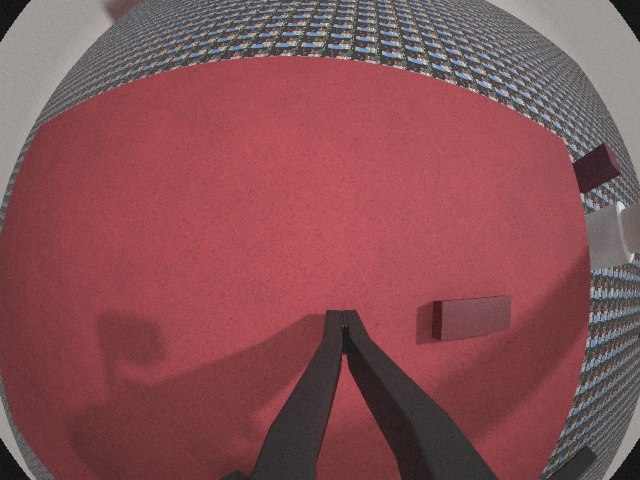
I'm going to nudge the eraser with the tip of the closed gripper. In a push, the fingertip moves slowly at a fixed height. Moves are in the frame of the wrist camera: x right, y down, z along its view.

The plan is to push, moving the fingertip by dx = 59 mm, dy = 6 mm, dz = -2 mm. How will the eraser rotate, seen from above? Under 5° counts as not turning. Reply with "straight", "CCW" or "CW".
straight

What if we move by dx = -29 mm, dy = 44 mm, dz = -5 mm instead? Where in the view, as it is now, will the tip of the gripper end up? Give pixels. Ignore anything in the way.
(287, 396)
